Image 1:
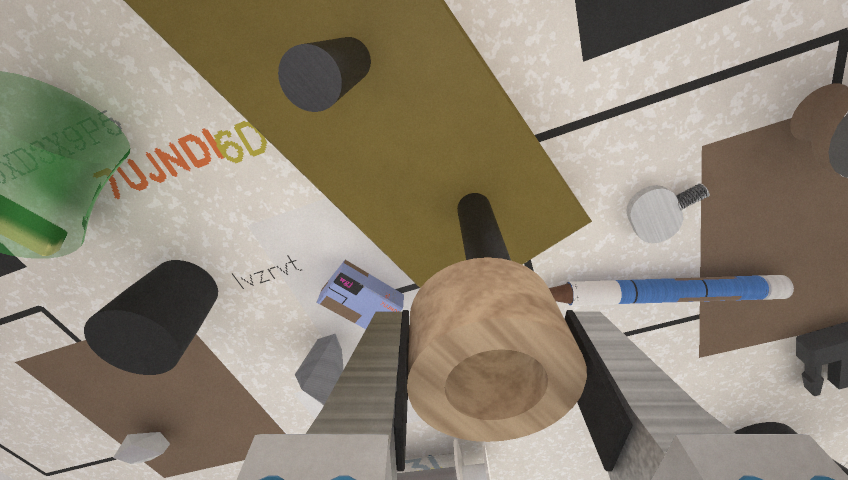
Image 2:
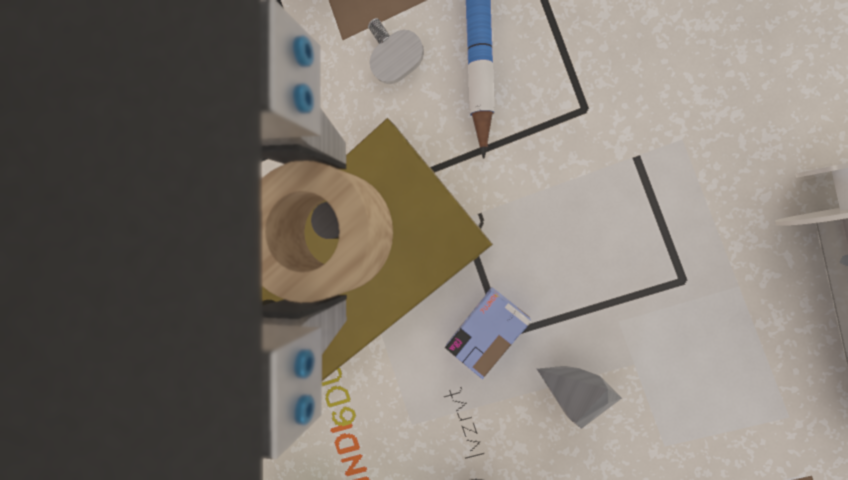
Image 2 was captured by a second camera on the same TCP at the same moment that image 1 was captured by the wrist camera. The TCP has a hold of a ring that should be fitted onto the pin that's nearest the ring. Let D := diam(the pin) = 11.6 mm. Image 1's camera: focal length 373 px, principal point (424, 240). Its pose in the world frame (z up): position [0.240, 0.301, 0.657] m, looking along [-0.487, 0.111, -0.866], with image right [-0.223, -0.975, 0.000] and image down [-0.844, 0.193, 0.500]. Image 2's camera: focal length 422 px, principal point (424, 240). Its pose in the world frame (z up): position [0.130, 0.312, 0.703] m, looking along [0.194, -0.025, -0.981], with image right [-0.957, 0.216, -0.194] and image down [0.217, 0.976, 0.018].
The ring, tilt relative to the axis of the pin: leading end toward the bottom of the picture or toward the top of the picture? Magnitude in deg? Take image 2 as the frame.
0°
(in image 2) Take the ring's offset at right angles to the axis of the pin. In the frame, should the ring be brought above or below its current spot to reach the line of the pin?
Above
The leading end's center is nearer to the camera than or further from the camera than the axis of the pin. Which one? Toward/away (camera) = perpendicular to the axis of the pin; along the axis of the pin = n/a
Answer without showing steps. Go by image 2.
nearer
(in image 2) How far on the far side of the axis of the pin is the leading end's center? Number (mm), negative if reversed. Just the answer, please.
-5.3
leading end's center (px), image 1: (481, 317)
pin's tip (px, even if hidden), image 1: (494, 283)
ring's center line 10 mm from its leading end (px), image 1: (487, 348)
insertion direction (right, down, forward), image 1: [0.00, -0.50, 0.87]
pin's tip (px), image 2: (328, 220)
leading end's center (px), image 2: (335, 232)
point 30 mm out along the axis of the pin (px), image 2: (275, 216)
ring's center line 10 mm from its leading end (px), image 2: (320, 232)
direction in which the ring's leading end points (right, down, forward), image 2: [0.21, -0.01, 0.98]
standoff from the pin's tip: 6.6 mm
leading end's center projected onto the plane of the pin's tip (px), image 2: (344, 232)
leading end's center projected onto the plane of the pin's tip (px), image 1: (477, 300)
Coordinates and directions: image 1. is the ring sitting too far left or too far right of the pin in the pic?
too far left
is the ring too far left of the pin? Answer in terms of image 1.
yes
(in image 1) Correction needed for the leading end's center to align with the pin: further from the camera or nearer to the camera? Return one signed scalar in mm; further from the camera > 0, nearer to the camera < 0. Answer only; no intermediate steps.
-4.0
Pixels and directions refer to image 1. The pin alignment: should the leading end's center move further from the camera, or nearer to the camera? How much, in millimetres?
4.0 mm nearer
